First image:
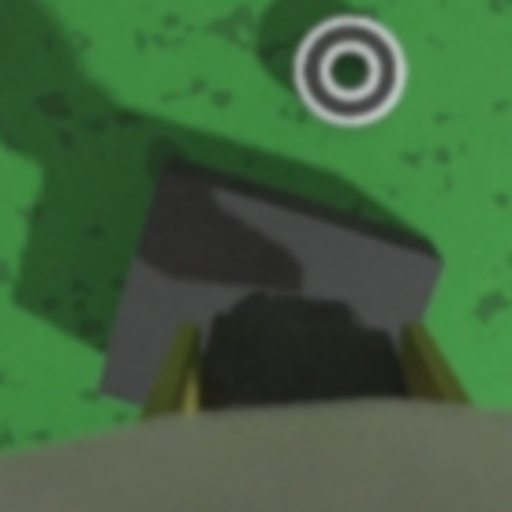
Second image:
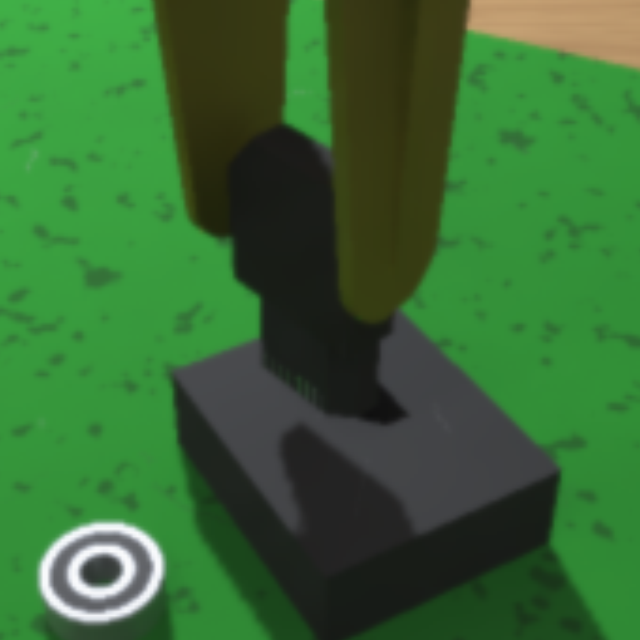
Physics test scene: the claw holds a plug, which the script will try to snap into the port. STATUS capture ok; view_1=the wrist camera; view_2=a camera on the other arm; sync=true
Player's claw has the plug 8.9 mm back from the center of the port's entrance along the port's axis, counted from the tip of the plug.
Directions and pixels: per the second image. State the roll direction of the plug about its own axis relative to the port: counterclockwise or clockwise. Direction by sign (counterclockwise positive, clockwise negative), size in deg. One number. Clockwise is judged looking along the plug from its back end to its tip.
12
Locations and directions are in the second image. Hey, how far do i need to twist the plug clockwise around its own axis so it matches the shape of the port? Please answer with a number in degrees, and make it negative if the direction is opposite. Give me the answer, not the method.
12
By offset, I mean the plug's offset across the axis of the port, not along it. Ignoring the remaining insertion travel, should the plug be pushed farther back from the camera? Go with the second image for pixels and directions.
Yes.
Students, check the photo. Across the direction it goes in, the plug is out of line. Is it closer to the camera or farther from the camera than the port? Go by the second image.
Closer
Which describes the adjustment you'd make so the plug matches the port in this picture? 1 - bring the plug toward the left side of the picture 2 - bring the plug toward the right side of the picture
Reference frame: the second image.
2
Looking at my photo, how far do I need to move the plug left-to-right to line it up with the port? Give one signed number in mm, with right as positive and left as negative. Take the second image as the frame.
+7.1 mm
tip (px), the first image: (297, 317)
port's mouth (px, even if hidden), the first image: (298, 361)
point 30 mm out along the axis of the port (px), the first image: (302, 432)
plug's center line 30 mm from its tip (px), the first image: (301, 385)
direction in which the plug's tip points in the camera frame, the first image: [0.00, -0.32, 0.95]
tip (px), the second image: (311, 380)
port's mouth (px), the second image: (353, 383)
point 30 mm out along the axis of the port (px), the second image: (356, 244)
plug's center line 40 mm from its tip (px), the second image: (310, 177)
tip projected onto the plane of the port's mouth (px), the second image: (311, 419)
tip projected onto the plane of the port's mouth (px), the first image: (296, 301)
